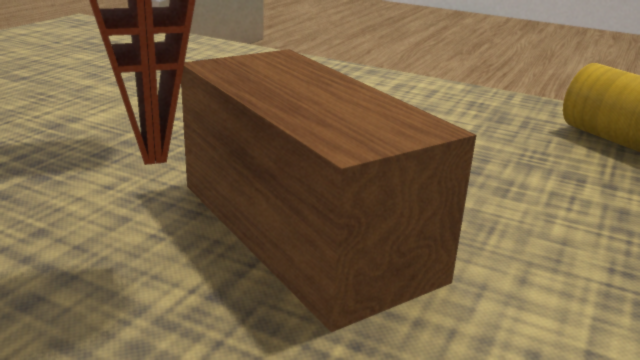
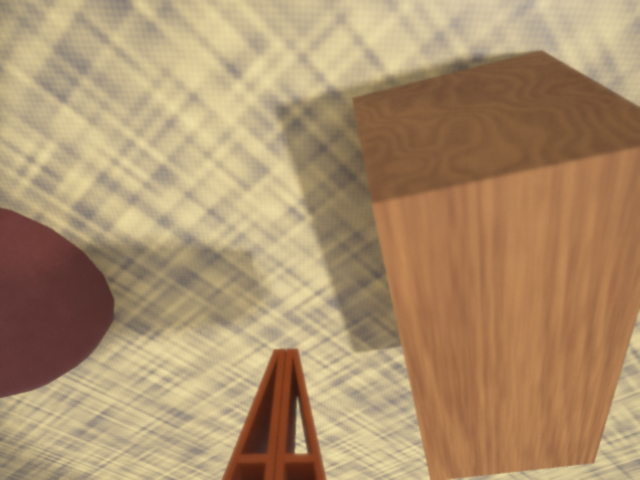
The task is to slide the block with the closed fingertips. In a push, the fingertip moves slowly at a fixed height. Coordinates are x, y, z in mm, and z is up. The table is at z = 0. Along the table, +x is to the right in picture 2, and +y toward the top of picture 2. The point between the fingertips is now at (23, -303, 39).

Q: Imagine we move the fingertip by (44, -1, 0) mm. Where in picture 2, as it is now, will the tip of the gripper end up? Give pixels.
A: (467, 372)

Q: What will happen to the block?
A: It slides, and turns counterclockwise by about 10° (seen from above).
